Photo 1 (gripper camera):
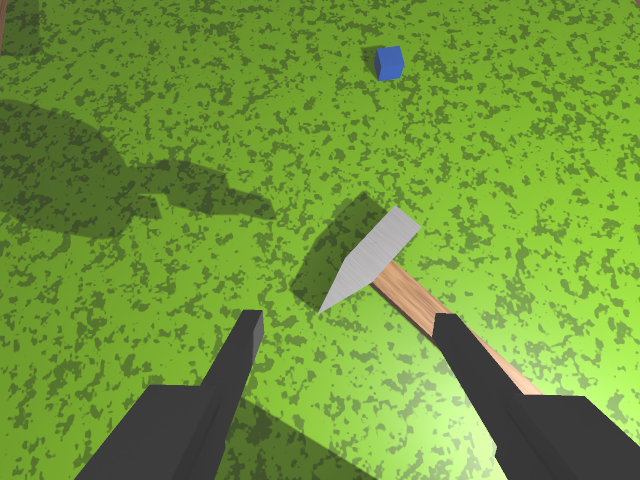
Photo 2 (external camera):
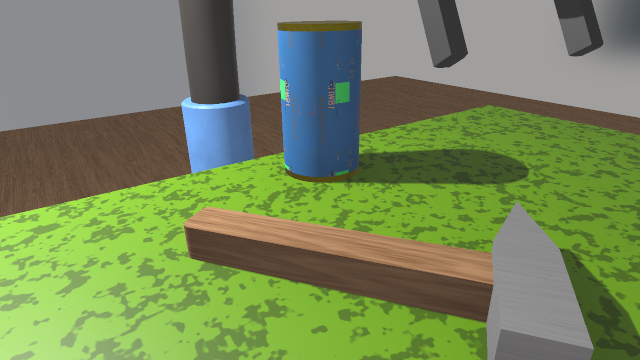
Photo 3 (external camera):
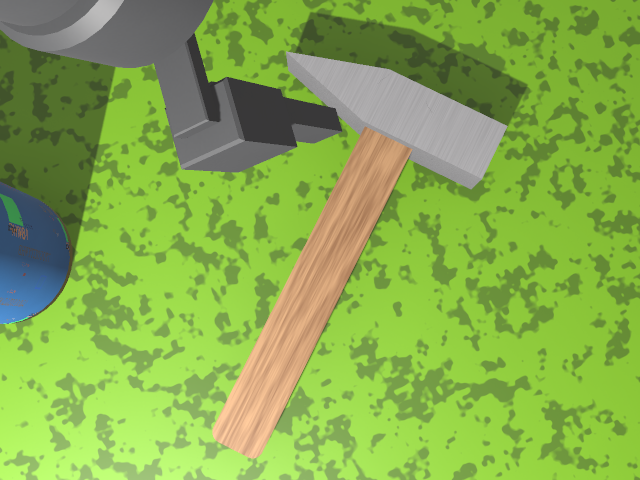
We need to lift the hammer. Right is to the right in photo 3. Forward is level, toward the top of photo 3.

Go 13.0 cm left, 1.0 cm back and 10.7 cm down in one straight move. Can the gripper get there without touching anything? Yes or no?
No
